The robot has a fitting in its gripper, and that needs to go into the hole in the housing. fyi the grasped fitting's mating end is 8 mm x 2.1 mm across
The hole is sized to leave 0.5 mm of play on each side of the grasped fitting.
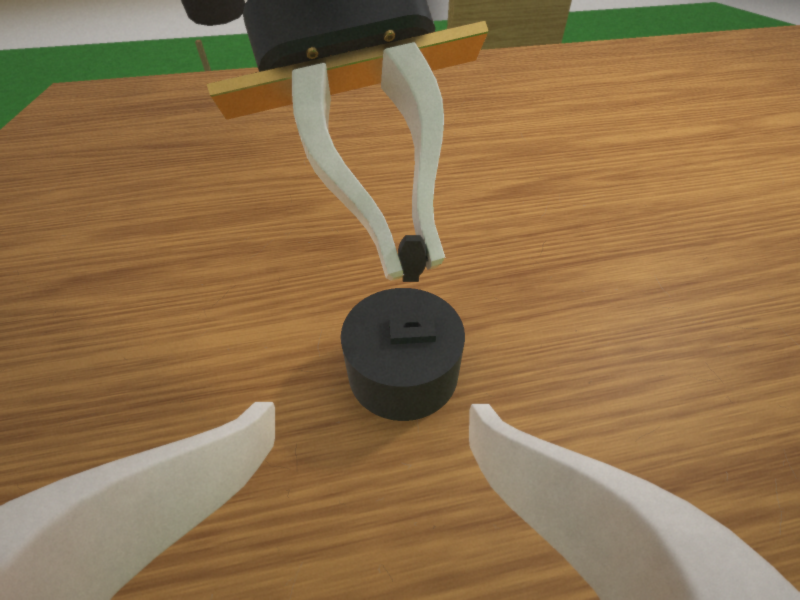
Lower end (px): (410, 280)
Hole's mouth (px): (412, 324)
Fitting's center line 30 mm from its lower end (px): (412, 245)
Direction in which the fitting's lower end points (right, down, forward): [0.00, 0.44, 0.90]
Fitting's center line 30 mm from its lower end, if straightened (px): (411, 230)
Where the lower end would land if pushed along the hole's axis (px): (410, 312)
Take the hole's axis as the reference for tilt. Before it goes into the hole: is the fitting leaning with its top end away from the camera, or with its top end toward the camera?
toward
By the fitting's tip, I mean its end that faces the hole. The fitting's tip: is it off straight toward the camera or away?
Away, by 16°.
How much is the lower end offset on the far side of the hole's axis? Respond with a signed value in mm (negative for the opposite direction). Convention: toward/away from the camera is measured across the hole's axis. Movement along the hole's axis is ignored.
9
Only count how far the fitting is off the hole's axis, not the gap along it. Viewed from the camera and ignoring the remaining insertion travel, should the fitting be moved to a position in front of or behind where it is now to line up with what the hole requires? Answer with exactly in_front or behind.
in_front
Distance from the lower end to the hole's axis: 9 mm
